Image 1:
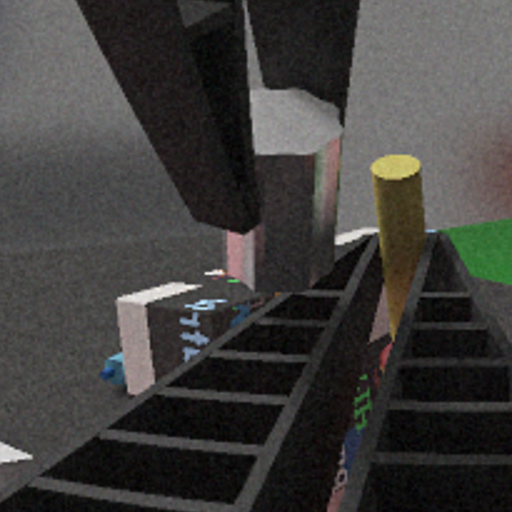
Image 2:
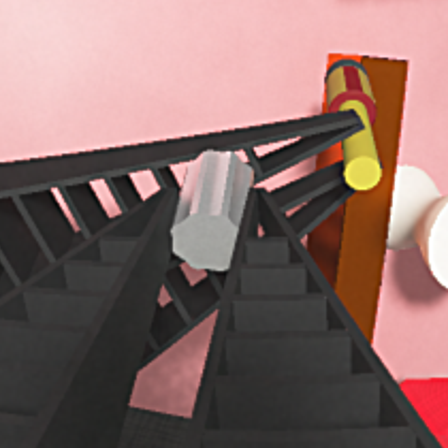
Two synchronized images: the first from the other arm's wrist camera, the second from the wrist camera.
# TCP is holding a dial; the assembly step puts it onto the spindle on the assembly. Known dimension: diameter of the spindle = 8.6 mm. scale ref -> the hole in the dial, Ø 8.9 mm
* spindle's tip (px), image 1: [395, 166]
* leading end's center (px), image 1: [277, 257]
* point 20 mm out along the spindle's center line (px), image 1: [386, 59]
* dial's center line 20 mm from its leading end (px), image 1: [280, 143]
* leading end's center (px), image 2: [220, 177]
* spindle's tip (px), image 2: [362, 173]
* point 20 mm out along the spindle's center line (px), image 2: [369, 210]
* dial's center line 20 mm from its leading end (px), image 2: [210, 232]
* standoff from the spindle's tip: 2 mm
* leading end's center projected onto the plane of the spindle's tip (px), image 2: [221, 174]
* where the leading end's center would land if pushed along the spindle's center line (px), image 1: [280, 270]
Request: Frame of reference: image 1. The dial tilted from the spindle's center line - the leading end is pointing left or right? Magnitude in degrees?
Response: left, 9°
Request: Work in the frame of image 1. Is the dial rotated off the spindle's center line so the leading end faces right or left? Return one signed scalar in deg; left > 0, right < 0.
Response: 9
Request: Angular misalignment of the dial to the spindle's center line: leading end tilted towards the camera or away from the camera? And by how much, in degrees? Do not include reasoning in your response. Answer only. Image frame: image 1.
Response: away, 7°
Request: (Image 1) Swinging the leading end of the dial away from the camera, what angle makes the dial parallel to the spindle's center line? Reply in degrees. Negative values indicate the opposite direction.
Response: -7
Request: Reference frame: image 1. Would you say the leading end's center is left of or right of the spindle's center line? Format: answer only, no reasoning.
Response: left
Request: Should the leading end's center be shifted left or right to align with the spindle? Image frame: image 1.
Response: right
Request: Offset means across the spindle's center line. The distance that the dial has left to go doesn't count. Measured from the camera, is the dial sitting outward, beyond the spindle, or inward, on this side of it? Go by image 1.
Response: Inward
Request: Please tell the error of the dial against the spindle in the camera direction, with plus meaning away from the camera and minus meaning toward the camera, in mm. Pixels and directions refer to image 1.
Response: -27 mm
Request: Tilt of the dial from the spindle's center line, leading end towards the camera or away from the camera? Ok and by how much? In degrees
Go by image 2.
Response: towards, 12°
